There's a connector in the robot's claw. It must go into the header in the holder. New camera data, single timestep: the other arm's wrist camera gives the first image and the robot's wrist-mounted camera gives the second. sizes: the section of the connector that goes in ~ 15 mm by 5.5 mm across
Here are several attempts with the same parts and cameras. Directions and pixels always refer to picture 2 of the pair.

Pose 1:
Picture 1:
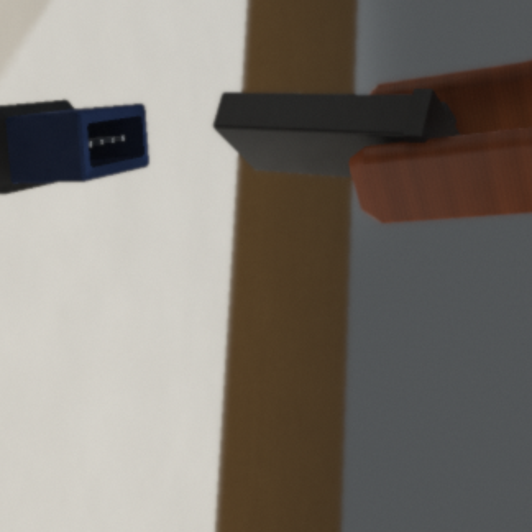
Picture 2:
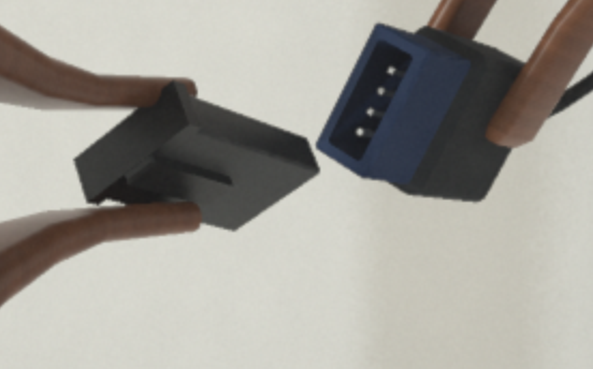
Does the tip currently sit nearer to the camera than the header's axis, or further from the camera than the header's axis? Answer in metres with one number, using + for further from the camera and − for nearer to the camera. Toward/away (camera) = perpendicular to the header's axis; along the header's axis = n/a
0.0054

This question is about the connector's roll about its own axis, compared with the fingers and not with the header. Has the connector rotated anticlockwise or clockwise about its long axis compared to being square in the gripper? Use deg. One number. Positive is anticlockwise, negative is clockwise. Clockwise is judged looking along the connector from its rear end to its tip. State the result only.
31

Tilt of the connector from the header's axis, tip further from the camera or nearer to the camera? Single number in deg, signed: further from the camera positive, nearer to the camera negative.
-3
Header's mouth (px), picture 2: x=369, y=100

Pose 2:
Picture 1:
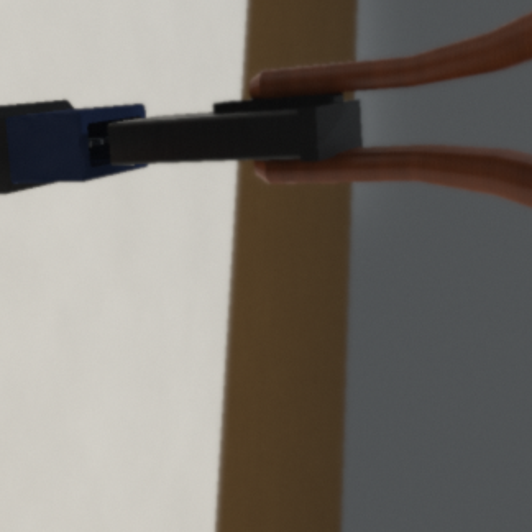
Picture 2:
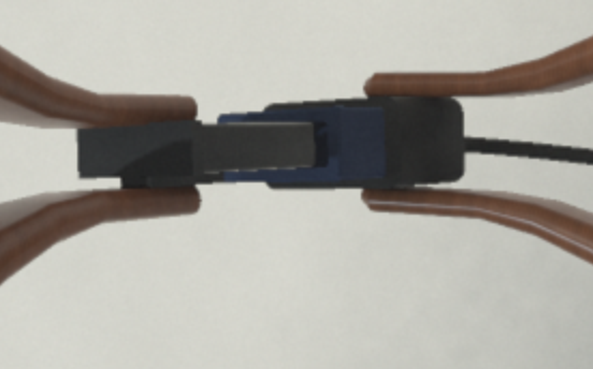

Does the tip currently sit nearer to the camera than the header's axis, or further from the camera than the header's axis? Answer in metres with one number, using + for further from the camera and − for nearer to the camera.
0.0000

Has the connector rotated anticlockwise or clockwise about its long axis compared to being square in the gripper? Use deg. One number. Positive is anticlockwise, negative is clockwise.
0

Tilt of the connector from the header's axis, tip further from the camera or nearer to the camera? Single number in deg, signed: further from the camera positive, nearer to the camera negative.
0
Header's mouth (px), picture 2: x=276, y=146

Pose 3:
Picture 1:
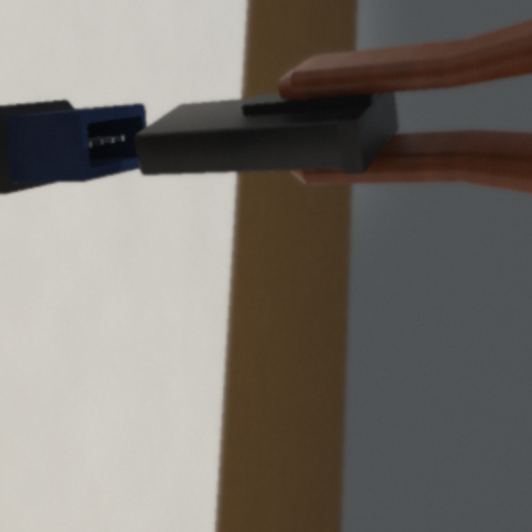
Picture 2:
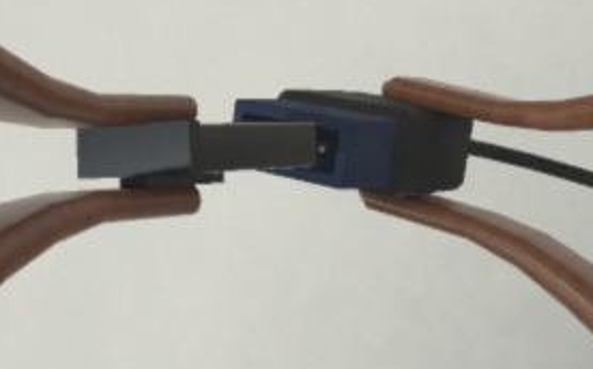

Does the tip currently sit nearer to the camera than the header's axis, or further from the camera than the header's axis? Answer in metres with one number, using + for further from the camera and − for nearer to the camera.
-0.0016

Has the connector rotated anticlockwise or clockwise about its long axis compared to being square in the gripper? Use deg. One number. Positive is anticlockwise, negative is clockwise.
0

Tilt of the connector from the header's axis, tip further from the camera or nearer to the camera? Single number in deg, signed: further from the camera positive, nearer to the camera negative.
-1
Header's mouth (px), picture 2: x=286, y=142

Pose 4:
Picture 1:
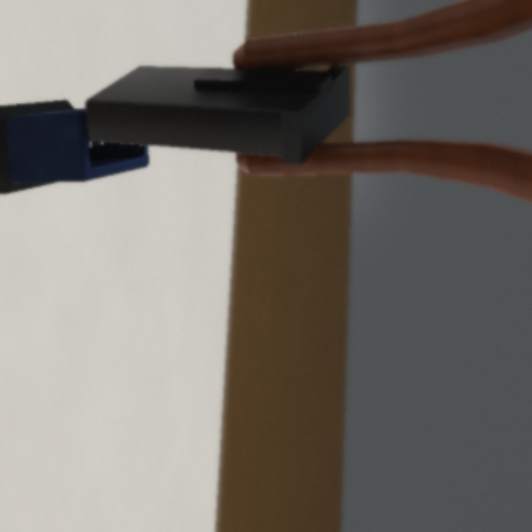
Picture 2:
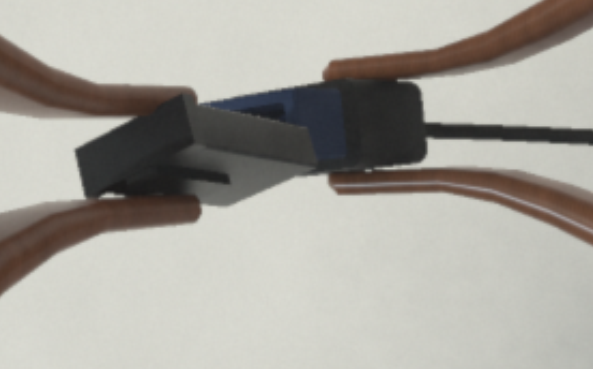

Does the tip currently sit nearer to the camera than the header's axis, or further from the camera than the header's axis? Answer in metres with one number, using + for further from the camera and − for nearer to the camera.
-0.0064

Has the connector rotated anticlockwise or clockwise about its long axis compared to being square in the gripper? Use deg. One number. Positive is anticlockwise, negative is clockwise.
20

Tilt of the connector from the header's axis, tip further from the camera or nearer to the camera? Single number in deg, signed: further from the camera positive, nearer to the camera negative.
-1
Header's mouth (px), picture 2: x=237, y=131

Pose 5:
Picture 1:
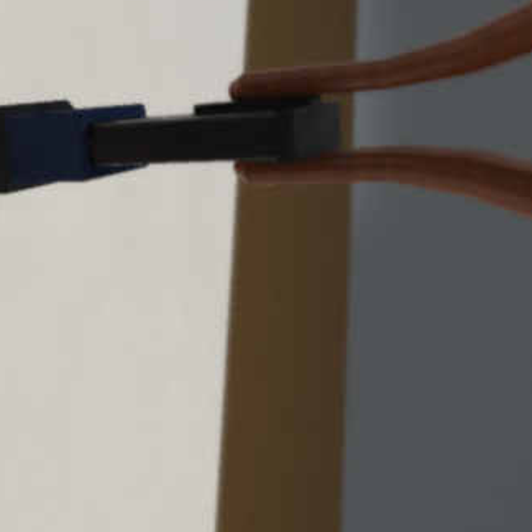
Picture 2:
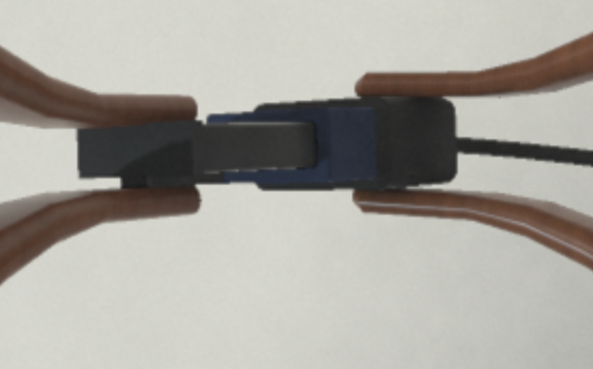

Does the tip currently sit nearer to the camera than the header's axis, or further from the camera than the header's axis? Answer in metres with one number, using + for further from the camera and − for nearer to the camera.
0.0000

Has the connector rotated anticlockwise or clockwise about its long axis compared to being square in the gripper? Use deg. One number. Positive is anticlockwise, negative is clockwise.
0

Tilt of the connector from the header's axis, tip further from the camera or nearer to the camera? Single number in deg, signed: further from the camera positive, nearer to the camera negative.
0
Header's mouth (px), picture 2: x=265, y=146
